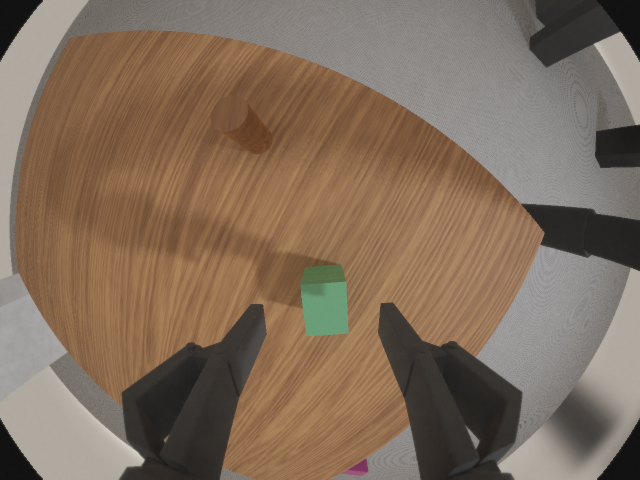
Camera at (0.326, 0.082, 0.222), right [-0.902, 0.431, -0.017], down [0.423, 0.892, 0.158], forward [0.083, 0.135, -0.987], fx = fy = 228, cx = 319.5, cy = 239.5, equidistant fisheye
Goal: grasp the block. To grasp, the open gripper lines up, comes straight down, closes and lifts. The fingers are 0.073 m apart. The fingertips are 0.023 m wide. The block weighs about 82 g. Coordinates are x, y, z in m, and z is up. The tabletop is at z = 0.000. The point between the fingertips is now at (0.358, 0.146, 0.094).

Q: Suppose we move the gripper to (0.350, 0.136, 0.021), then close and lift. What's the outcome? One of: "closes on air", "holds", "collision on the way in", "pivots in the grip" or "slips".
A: holds

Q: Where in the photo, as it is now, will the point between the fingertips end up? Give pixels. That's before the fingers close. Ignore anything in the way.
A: (325, 269)

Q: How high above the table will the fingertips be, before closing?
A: 0.021 m

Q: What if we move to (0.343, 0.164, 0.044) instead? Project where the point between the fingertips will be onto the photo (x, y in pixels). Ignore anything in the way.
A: (347, 302)

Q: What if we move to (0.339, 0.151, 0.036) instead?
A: (344, 284)
